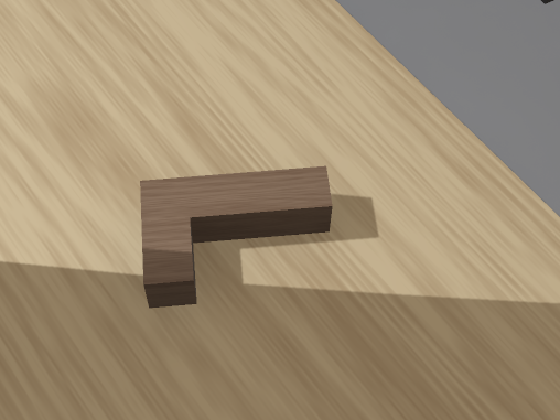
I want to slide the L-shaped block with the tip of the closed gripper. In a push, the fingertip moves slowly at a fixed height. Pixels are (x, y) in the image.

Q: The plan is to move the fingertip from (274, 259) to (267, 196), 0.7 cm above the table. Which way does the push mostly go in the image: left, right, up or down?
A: up

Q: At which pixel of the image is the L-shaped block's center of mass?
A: (218, 221)

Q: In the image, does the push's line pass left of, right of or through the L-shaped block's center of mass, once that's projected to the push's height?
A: Right of it

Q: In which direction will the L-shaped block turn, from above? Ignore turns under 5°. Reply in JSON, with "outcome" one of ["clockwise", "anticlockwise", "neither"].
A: {"outcome": "anticlockwise"}
